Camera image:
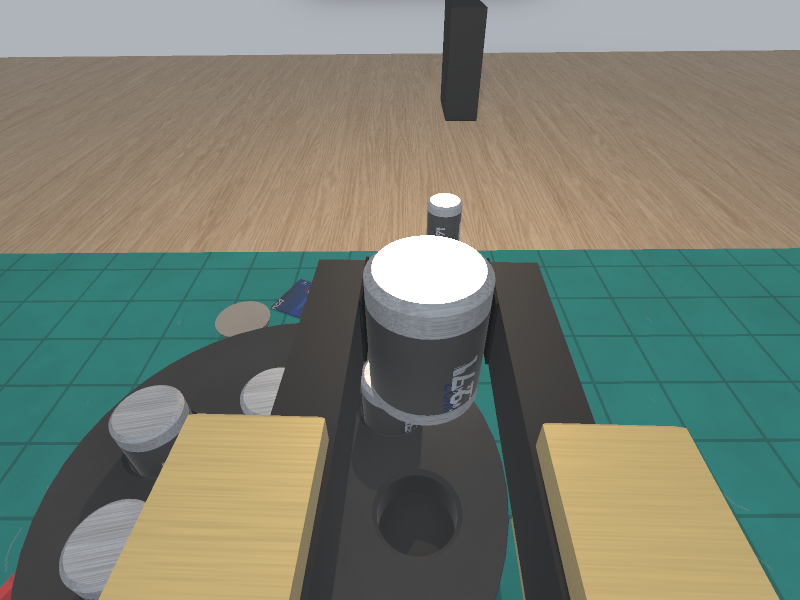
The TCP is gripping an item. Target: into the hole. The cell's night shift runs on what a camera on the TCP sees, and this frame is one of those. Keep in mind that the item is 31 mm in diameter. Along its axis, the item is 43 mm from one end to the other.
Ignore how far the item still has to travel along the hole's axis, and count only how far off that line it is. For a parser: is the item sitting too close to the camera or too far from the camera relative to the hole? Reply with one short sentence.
It is too close to the camera.

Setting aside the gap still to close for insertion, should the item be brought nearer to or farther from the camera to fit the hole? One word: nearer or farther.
farther

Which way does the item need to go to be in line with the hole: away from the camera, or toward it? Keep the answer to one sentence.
It needs to go away from the camera.

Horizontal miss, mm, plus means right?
1 mm

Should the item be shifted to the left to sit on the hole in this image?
Yes

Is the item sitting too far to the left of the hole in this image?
No
